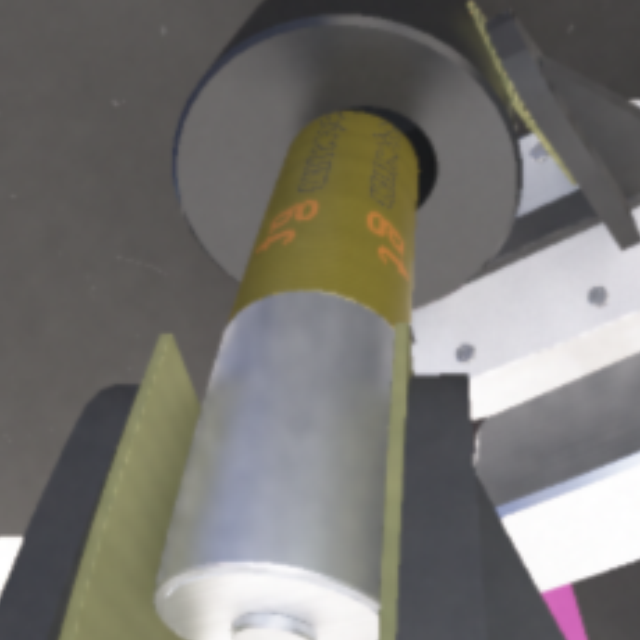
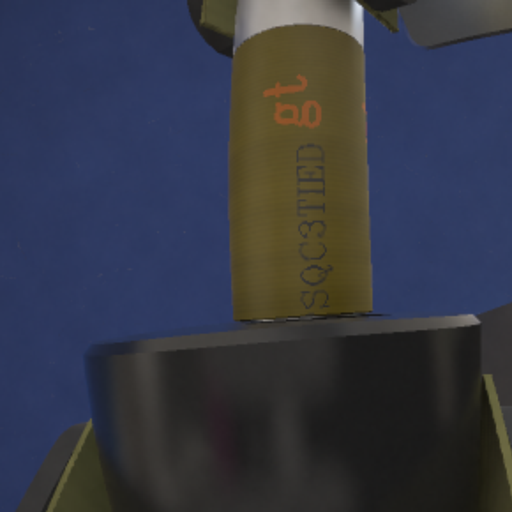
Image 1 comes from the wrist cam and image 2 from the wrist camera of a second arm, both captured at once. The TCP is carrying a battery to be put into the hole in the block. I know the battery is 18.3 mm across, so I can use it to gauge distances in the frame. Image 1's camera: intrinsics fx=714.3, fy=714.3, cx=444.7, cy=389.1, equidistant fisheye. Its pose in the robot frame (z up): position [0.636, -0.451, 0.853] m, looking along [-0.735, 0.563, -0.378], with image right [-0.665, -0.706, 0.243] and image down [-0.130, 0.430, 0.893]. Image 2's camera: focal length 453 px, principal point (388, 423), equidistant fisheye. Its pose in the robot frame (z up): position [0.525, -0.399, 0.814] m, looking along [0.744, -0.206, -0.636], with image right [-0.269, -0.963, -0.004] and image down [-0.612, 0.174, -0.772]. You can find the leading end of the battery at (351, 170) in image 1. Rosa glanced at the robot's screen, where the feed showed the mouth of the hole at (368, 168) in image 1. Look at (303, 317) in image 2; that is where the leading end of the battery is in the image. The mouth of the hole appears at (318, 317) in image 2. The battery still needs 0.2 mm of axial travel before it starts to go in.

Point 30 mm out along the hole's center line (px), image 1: (346, 309)
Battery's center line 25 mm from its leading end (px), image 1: (329, 282)
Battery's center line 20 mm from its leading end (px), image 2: (298, 170)
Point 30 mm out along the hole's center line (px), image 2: (312, 101)
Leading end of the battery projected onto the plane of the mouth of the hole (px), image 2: (303, 318)
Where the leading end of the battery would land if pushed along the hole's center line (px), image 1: (351, 170)
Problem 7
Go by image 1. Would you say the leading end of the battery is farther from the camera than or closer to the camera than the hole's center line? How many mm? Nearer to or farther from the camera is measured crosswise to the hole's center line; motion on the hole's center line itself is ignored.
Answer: 0.7 mm farther
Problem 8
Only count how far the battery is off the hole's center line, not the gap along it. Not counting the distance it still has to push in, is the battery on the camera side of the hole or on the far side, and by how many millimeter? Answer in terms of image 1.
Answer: On the far side, 0.7 mm.
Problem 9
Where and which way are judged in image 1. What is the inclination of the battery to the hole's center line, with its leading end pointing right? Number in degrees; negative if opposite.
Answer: 0.0
